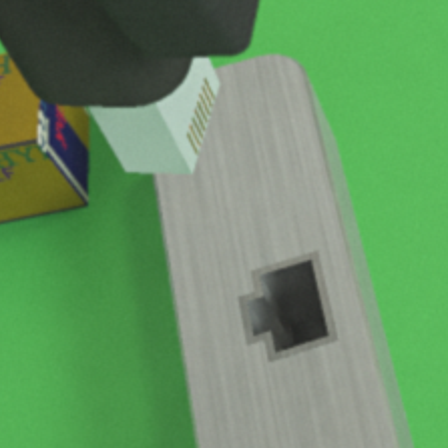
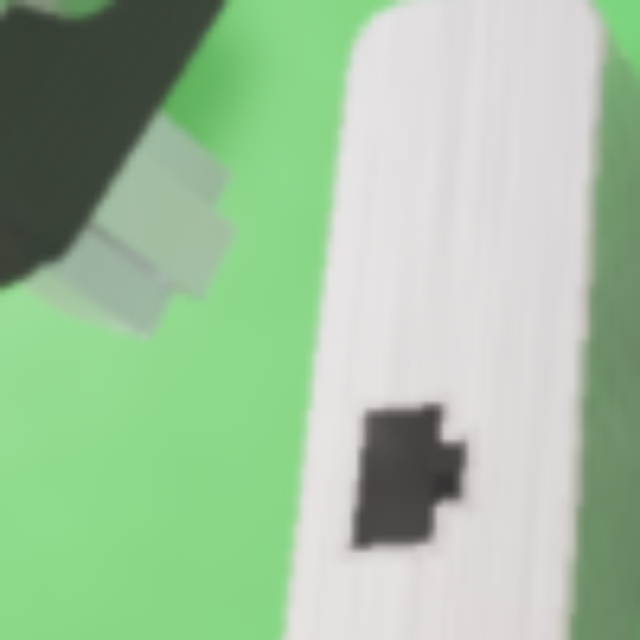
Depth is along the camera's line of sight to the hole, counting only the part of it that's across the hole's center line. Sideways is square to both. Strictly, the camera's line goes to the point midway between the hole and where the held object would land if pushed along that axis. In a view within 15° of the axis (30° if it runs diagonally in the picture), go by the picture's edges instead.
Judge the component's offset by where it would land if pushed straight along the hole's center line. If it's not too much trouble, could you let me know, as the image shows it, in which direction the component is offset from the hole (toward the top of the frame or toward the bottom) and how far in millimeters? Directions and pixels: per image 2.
Toward the top of the frame, 0.8 mm
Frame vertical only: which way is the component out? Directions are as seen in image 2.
Toward the top
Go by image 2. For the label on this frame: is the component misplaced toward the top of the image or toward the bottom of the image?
Top
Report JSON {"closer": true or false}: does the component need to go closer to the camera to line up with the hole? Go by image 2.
{"closer": false}
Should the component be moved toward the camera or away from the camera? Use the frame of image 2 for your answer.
away from the camera
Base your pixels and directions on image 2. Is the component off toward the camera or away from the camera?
toward the camera
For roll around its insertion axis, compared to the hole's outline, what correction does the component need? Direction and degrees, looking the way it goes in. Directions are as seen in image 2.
Counterclockwise 21°
